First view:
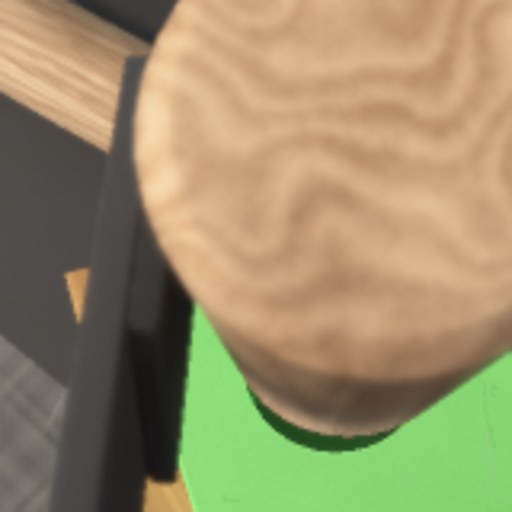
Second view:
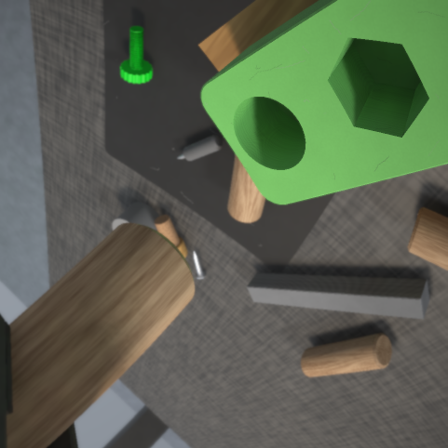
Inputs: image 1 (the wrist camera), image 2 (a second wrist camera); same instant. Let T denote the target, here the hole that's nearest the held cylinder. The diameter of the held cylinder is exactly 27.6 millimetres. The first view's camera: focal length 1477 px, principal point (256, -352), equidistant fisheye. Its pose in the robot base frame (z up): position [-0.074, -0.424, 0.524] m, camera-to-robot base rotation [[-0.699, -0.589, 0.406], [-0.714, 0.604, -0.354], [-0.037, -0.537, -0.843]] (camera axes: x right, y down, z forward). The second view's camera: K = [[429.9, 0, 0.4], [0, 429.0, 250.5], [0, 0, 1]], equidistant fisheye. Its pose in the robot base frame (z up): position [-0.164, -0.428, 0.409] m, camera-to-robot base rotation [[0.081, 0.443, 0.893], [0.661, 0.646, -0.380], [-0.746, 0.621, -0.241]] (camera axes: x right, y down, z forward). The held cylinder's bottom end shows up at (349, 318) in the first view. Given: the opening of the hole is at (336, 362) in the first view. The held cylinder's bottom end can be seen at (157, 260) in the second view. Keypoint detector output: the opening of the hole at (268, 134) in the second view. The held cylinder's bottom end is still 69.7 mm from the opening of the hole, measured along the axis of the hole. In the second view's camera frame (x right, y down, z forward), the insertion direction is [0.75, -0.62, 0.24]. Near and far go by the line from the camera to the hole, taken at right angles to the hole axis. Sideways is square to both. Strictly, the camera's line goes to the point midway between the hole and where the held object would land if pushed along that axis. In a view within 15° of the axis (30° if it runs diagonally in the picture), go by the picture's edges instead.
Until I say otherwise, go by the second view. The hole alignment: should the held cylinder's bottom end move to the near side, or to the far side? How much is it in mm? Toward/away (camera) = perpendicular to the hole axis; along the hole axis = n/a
far side, 0.8 mm

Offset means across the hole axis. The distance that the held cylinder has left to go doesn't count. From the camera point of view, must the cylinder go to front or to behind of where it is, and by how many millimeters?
To behind, 0.8 mm

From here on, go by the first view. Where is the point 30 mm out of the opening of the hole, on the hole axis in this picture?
(340, 344)

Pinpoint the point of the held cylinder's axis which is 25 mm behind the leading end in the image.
(356, 289)

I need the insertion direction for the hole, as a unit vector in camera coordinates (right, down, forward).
[0.04, 0.54, 0.84]

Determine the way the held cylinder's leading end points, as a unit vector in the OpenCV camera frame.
[0.04, 0.54, 0.84]

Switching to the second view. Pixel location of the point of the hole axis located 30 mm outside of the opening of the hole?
(230, 179)

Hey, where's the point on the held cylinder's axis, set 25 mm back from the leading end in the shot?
(93, 324)

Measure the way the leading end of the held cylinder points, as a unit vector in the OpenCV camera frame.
[0.75, -0.62, 0.24]

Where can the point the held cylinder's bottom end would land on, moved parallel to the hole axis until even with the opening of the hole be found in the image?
(269, 133)

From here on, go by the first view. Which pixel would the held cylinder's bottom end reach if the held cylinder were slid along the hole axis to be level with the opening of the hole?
(339, 366)
